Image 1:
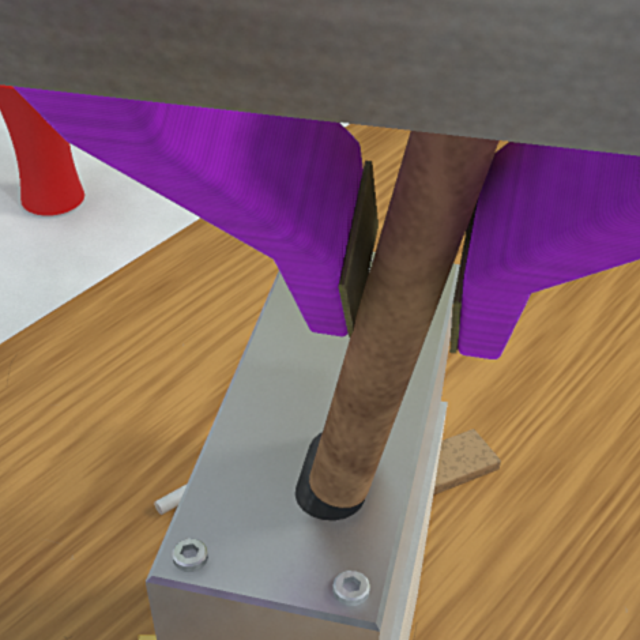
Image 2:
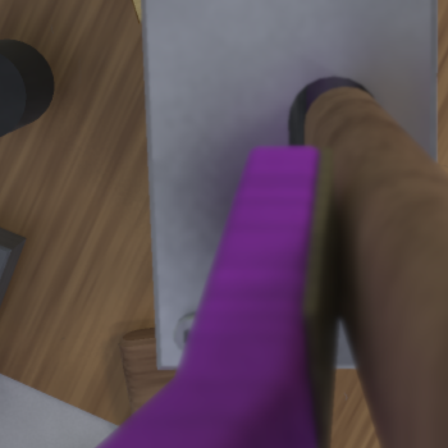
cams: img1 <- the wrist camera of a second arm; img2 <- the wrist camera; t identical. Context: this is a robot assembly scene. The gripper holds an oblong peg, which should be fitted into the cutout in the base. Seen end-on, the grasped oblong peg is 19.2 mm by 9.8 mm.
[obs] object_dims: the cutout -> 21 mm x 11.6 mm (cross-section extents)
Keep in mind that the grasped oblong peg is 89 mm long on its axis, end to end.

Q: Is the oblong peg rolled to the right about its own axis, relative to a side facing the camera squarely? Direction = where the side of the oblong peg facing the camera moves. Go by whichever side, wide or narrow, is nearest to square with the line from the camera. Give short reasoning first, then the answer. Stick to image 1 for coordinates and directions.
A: Across its leading end, its midline runs from (322, 459) to (365, 472)
Square to the camera, that would run from (322, 459) to (365, 473)
So it's rolled about 2° to the right
Answer: Yes
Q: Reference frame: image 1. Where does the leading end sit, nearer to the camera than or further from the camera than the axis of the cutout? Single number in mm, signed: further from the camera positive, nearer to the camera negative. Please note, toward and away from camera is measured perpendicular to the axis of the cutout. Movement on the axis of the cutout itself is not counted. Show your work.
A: Image 1: leading end at (343, 466), cutout at (336, 472)
Image 2: leading end at (344, 162), cutout at (335, 159)
Let g be the gap along the axis, d the offset away from image 1's camera, and s the offset to the right in image 1
s ≈ 1.2 mm
In image 1 it looks 1.0 mm out along the axis: 0.66 g + 0.75 d = 1.0
In image 2 it looks 0.0 mm out along the axis: 0.22 g - 0.86 d - 0.46 s = 0.0
Solving: g = 1.7 mm, d = -0.2 mm
Answer: -0.2
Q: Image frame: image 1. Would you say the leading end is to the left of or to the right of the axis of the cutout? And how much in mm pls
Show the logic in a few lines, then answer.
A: Leading end at (343, 466), cutout at (336, 472)
Gap along the axis ≈ 1.8 mm
Pushed straight in, it lands at (343, 473)
Its miss has a component of 7.2 px to the right
Scale that way ≈ 5.99 px/mm
Offset = 7.2 / 5.99 = 1.2 mm
Answer: Right, 1.2 mm
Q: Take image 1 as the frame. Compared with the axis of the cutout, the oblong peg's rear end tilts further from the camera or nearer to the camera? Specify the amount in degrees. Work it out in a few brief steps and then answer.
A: If it were straight, the oblong peg would be seen about 42° from end-on
It's seen about 41° from end-on
Its rear end leans 42 - 41 = 1° nearer to the camera, so its leading end points further from the camera
Answer: Nearer, 1°
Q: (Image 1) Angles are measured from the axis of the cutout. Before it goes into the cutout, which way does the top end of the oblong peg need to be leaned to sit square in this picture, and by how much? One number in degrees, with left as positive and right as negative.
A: 10°
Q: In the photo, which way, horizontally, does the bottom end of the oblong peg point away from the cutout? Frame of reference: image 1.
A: Left
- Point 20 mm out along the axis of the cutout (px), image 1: (340, 385)
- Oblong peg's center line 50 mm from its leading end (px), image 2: (424, 307)
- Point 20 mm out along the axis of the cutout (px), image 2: (322, 199)
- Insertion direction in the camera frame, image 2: [-0.01, -0.16, 0.99]
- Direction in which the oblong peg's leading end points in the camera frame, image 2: [-0.19, -0.17, 0.97]
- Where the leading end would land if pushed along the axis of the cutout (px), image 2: (344, 159)
